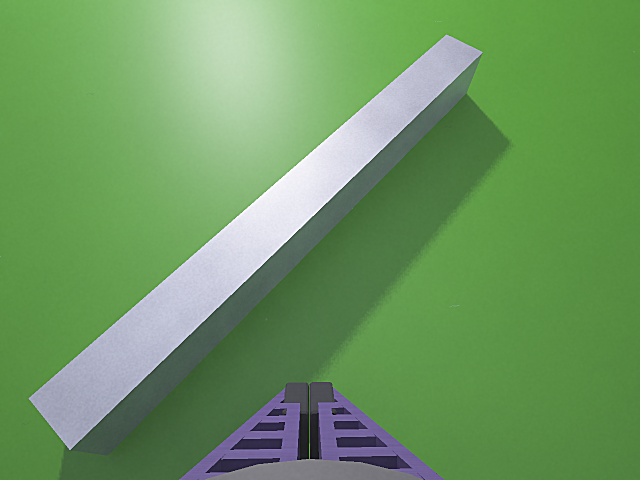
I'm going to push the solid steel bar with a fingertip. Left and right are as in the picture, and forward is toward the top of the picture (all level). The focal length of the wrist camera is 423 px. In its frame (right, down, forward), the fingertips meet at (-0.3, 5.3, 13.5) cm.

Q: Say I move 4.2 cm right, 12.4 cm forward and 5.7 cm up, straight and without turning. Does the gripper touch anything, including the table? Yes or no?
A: No
